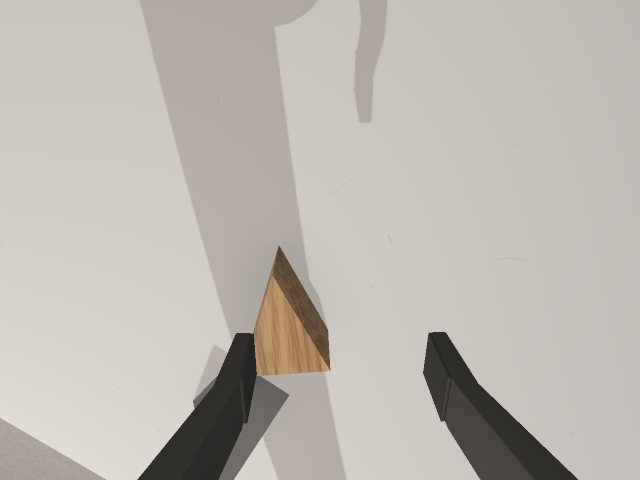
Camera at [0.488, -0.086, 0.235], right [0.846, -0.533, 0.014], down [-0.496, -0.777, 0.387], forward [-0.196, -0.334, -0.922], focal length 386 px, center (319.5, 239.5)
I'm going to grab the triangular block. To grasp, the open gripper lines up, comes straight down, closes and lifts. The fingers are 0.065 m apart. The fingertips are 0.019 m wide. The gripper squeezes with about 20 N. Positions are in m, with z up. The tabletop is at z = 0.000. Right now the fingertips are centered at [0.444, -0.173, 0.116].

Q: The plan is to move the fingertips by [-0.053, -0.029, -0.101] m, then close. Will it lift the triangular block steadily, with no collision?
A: Yes
